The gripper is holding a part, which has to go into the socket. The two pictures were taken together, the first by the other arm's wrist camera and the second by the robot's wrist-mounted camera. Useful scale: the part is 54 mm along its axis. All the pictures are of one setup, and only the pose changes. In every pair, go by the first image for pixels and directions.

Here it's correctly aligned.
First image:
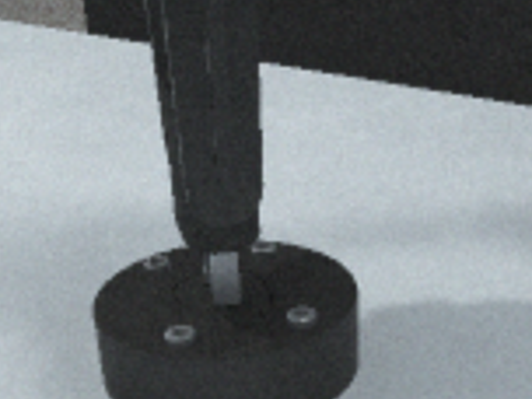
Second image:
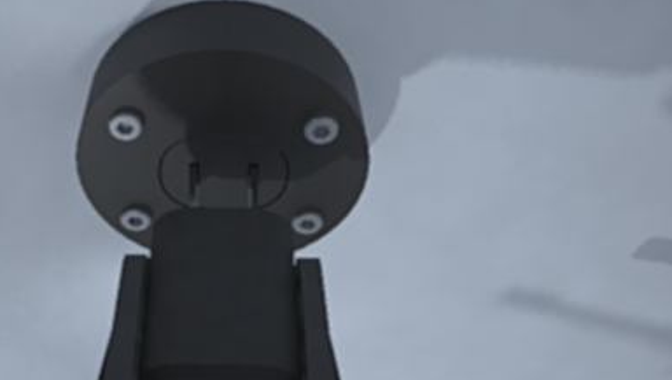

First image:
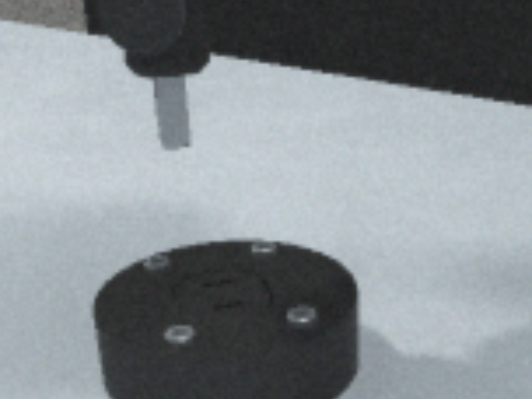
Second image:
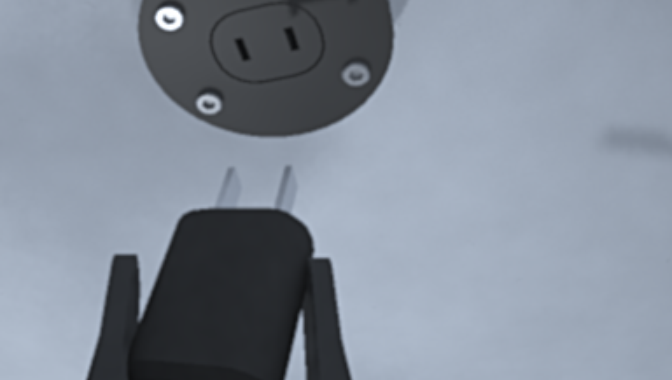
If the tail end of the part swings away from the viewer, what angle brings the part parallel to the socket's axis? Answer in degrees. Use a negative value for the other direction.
-8
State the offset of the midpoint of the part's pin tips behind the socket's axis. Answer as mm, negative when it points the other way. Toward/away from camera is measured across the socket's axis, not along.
-0.3
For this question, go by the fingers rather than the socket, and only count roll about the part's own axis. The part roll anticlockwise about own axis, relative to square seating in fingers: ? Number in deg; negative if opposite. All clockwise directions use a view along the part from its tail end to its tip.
17
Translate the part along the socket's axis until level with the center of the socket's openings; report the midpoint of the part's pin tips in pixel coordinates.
(190,297)
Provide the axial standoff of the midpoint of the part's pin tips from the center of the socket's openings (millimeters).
38.6
